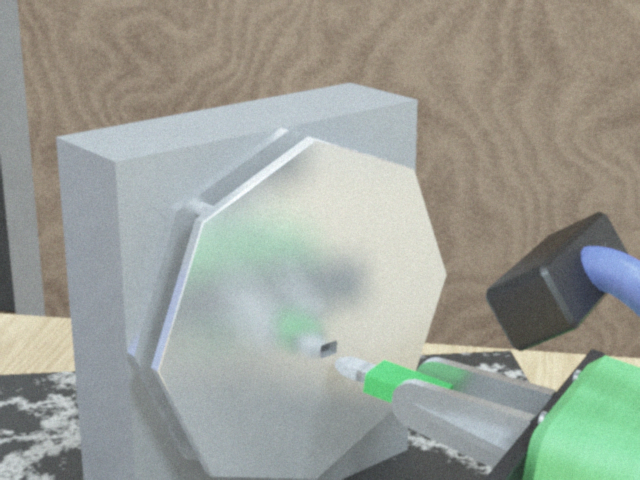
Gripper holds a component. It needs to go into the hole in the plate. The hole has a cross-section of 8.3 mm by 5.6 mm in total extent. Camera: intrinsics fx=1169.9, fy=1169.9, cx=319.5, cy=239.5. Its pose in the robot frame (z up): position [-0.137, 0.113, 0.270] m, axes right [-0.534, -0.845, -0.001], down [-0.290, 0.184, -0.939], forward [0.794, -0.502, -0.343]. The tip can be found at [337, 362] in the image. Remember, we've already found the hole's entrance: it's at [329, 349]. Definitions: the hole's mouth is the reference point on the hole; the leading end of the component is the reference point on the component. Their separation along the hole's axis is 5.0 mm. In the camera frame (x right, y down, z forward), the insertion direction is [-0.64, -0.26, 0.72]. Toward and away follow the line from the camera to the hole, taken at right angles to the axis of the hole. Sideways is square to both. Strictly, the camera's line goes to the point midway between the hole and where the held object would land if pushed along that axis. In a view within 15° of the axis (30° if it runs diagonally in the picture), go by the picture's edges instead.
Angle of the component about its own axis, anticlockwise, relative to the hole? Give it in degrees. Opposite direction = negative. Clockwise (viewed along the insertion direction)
-3.9

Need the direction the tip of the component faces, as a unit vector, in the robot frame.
[0.88, 0.46, 0.12]

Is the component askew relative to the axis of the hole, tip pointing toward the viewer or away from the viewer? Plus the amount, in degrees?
Toward, 20.1°

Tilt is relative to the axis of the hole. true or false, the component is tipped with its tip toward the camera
true

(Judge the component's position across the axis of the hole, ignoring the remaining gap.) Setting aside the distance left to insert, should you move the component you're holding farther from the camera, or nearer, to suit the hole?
Nearer

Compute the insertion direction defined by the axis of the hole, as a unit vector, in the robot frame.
[0.99, 0.13, 0.00]
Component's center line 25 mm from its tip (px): [395, 384]
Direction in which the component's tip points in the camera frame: [-0.86, -0.28, 0.43]
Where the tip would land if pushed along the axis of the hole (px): [329, 357]
